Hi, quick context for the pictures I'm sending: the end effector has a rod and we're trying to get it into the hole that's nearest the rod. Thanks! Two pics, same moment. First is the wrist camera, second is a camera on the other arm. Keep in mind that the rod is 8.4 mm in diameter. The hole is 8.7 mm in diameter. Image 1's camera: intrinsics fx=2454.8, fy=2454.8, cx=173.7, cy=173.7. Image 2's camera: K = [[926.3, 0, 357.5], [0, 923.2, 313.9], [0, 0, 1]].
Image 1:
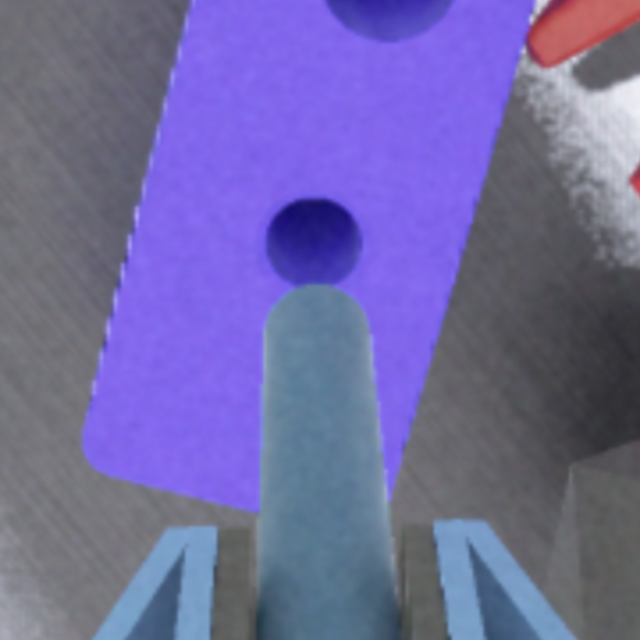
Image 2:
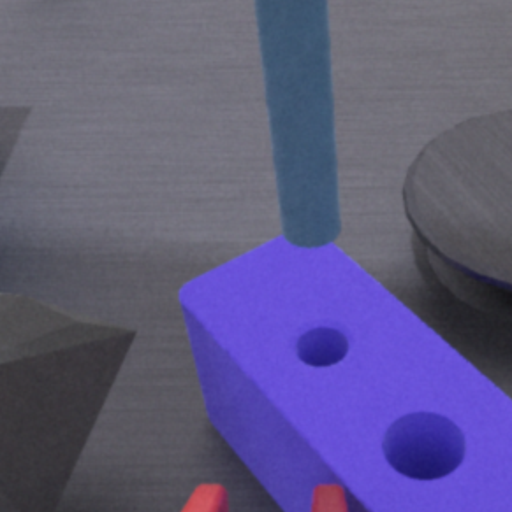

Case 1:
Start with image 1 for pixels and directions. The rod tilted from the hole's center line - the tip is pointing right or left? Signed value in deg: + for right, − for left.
0
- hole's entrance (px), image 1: [313, 246]
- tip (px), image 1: [316, 334]
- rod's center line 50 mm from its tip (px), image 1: [327, 605]
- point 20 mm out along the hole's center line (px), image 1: [315, 318]
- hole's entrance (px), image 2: [321, 343]
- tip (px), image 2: [311, 228]
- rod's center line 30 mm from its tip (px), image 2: [294, 34]
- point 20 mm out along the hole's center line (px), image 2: [313, 250]
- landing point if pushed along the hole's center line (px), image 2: [321, 343]
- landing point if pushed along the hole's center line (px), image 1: [314, 246]

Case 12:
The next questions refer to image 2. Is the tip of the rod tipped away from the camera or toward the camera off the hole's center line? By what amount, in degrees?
0 degrees

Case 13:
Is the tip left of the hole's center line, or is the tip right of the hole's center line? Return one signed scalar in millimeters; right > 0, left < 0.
0.0
